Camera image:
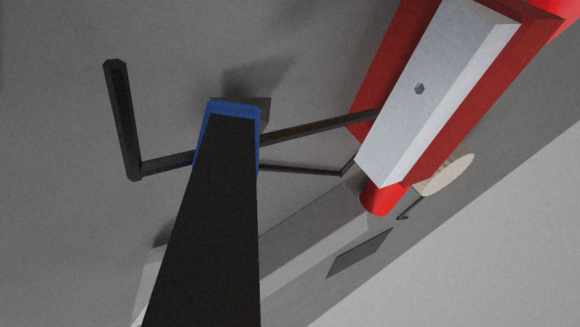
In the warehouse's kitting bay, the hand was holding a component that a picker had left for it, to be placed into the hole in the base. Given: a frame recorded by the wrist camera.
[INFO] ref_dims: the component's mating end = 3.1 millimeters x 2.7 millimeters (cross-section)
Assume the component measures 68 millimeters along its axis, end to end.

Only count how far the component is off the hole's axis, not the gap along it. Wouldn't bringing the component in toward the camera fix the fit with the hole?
Yes

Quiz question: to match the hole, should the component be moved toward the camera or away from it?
Toward it

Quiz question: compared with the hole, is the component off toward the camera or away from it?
Away from it

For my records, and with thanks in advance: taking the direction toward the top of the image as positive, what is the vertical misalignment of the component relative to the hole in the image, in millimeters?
-5.0 mm

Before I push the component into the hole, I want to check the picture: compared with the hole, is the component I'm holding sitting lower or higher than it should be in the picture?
lower

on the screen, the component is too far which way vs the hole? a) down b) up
a

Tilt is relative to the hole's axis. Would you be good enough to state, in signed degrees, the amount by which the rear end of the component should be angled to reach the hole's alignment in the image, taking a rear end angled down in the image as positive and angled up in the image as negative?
-2°

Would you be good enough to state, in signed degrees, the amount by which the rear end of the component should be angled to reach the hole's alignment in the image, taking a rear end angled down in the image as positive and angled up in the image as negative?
-2°

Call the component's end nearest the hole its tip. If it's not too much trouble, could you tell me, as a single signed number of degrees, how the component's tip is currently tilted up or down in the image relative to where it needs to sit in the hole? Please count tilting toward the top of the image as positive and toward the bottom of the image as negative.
+2°
